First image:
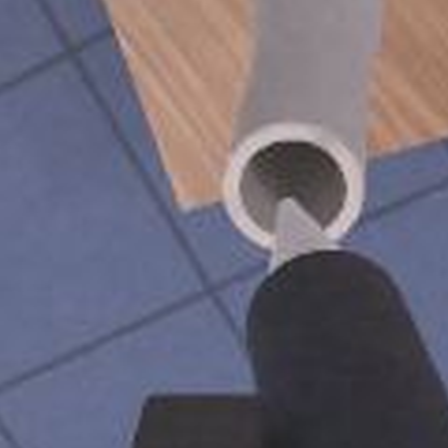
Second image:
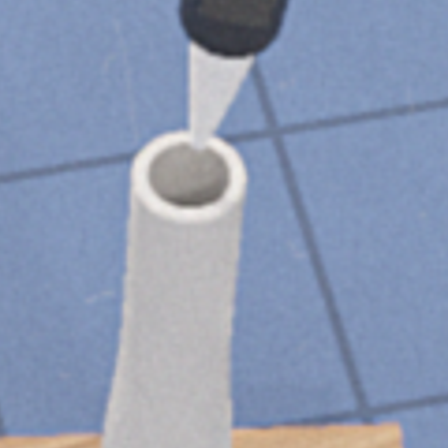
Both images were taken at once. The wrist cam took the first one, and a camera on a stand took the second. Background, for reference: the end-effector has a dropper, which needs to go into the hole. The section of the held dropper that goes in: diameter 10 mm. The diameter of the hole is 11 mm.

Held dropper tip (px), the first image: (288, 207)
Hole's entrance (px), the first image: (292, 189)
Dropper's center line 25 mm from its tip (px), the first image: (315, 291)
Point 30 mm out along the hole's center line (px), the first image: (273, 320)
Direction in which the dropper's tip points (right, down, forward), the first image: [-0.15, -0.34, 0.93]
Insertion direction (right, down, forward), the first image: [0.00, -0.44, 0.90]
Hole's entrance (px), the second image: (189, 175)
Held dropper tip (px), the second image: (198, 143)
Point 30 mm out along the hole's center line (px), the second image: (201, 27)
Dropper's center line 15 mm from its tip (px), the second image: (212, 86)
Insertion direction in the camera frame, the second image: [0.00, 0.53, 0.85]
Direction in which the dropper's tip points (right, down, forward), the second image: [-0.06, 0.38, 0.92]
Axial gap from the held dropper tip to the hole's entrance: 6.9 mm
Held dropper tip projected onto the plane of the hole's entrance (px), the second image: (196, 176)
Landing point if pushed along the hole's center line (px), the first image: (292, 181)
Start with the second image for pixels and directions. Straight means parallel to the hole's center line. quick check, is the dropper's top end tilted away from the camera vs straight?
no
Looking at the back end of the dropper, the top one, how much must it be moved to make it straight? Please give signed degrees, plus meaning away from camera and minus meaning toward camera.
+9°
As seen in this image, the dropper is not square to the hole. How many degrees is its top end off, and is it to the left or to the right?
4 degrees, to the right
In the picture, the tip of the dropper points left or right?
left
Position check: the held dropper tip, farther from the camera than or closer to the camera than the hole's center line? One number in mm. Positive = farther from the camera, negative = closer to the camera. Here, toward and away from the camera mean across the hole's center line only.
-0.1
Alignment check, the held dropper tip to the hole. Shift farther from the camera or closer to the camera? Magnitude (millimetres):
0.1 mm farther
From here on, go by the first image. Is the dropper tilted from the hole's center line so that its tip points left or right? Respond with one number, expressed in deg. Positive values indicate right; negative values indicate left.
-8
